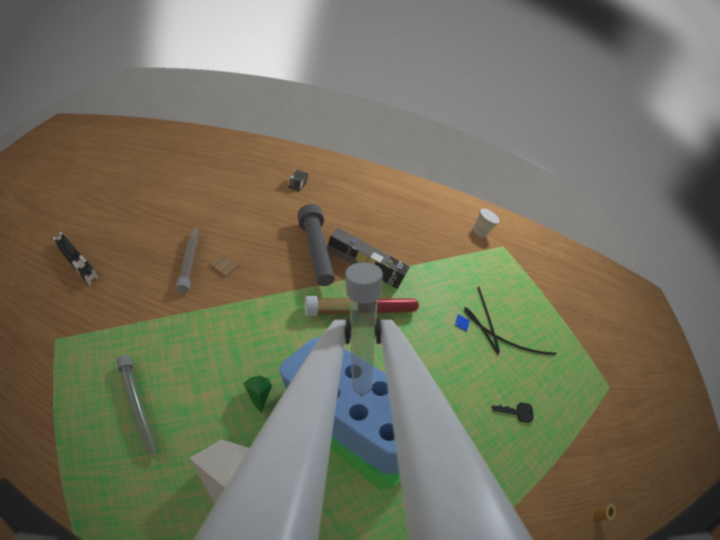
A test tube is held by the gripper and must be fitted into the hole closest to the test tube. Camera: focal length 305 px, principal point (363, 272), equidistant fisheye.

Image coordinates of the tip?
(361, 394)

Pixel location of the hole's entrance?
(358, 412)

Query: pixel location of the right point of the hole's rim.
(368, 412)

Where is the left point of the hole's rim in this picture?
(348, 412)

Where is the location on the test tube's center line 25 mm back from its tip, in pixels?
(362, 368)

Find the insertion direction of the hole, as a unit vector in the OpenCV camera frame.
[0.00, 0.82, 0.57]

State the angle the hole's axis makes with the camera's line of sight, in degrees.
29

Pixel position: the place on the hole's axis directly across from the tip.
(358, 396)

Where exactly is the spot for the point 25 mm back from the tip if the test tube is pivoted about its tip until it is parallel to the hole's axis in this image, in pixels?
(361, 367)

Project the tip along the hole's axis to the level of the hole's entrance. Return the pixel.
(362, 409)

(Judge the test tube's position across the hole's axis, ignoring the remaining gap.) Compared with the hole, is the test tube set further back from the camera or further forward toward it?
Further back

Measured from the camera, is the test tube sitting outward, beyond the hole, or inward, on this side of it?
Outward

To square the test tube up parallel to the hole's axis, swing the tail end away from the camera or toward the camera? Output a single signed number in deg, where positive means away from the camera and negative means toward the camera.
+2

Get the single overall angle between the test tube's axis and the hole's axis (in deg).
2
